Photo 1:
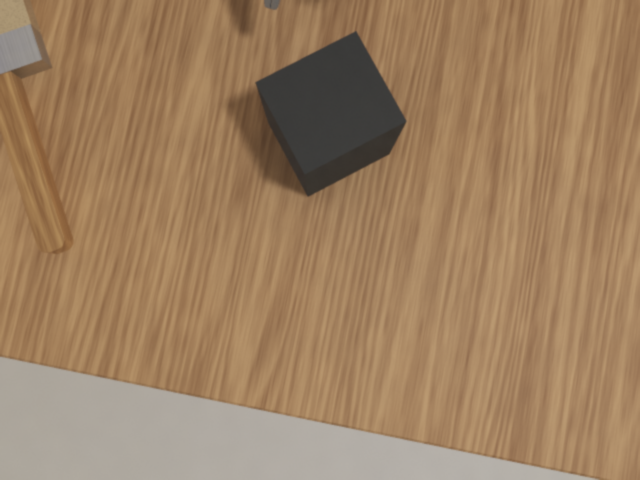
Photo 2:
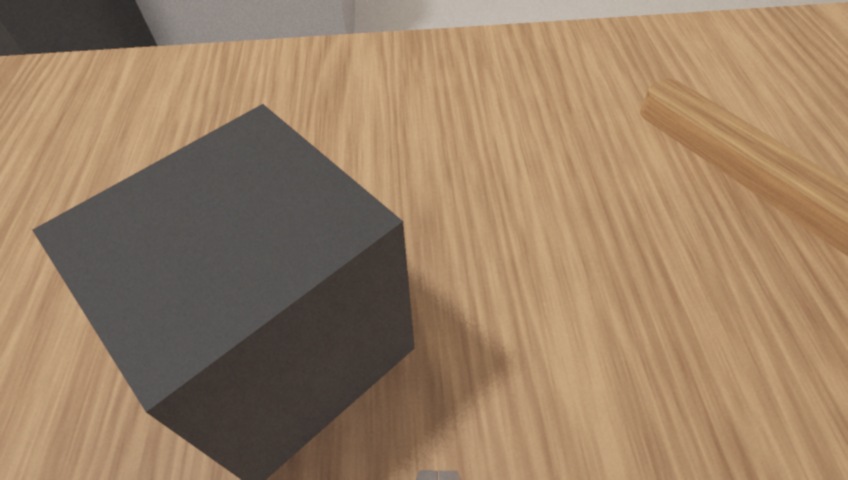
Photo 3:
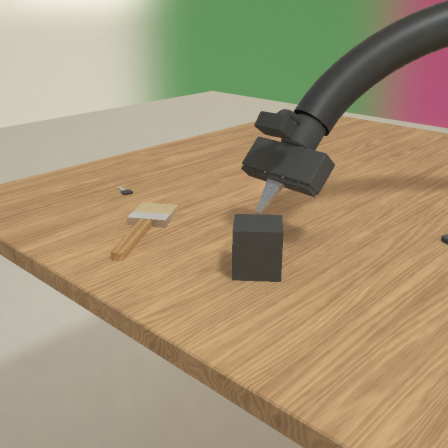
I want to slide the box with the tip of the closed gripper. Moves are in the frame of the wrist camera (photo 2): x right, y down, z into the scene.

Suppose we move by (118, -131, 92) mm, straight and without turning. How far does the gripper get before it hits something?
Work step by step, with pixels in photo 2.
Path of the gripper's tip: (438, 479) to (752, 7)
Height above the table: 53 mm to 53 mm
Nothing is in the way.
Answer: All the way
